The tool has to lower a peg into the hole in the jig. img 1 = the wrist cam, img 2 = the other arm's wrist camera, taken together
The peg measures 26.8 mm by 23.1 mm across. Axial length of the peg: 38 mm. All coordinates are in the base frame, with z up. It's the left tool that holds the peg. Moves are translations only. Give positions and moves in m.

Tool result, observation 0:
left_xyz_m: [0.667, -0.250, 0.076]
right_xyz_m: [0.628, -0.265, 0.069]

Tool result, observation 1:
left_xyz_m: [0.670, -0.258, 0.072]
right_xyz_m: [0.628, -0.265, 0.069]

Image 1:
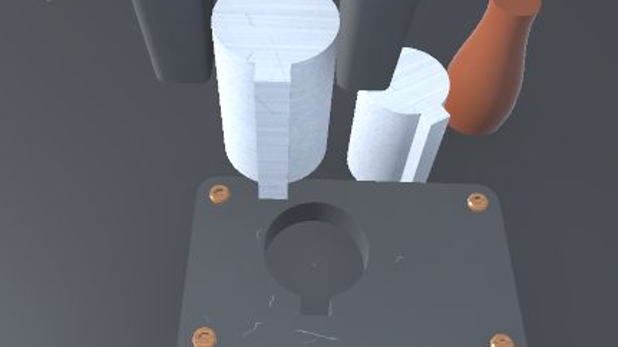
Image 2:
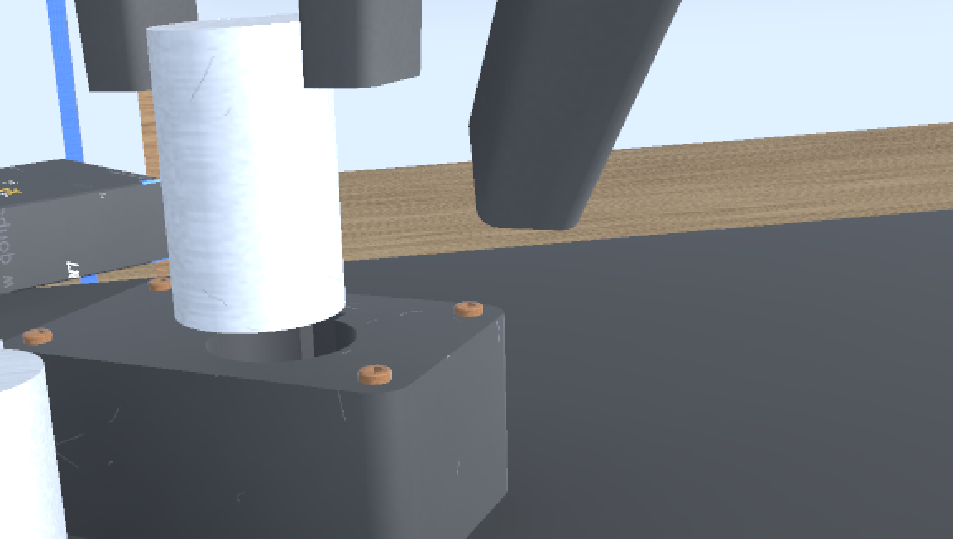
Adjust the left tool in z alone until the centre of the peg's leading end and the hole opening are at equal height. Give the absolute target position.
[0.670, -0.258, 0.060]
